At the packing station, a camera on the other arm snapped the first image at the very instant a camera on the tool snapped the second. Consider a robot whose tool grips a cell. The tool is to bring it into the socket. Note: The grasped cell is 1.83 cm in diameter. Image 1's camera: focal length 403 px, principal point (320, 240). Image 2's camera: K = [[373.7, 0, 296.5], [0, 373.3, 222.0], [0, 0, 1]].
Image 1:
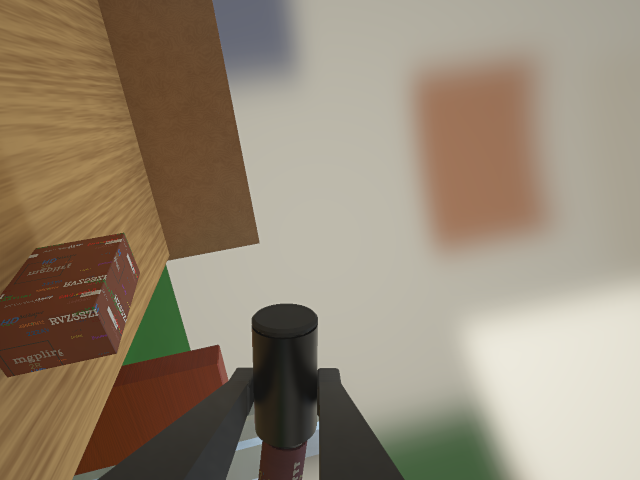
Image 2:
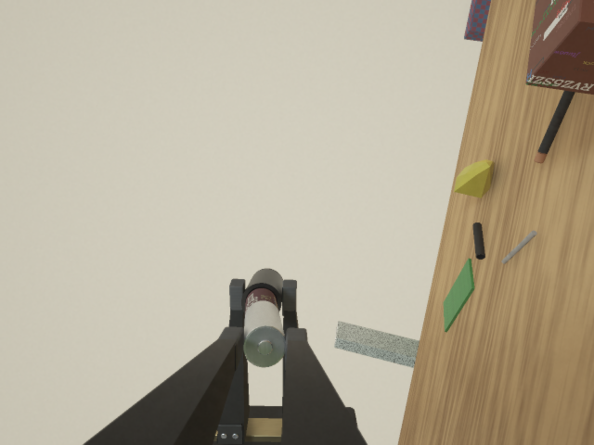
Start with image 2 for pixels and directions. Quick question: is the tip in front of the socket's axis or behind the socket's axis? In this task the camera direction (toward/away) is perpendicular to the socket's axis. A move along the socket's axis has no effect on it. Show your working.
Image 2: tip at (261, 303), socket at (261, 302)
Image 1: tip at (285, 433), socket at (286, 424)
Let g be the gap along the axis, d the offset away from image 2's camera, and s the offset to the right in image 2
s ≈ -0.1 mm
In image 2 it looks 0.3 mm out along the axis: 0.29 g + 0.96 d = 0.3
In image 1 it looks 3.4 mm out along the axis: 0.78 g + 0.61 d + 0.12 s = 3.4
Solving: g = 5.4 mm, d = -1.3 mm
=> In front
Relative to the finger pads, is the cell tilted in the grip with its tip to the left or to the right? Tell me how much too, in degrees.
7 deg left
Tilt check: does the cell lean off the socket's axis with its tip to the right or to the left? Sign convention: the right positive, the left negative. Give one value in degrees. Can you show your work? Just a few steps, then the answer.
Tip at (261, 303)
50 mm back along its center line: (263, 333)
If it were straight, that would be at (251, 334)
The difference has a component of 11.9 px to the right
At about 2.17 px/mm, that's 11.9 / 2.17 = 5.5 mm
Its rear end leans asin(5.5 / 50) = 6° that way, so its tip points to the left
=> -6
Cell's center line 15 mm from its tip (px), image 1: (281, 464)
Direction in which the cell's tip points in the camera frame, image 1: [0.13, -0.96, -0.24]
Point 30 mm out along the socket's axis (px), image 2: (256, 318)
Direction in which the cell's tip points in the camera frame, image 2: [-0.12, -0.07, 0.99]
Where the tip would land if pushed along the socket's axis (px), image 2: (261, 300)
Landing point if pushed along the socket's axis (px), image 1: (285, 422)
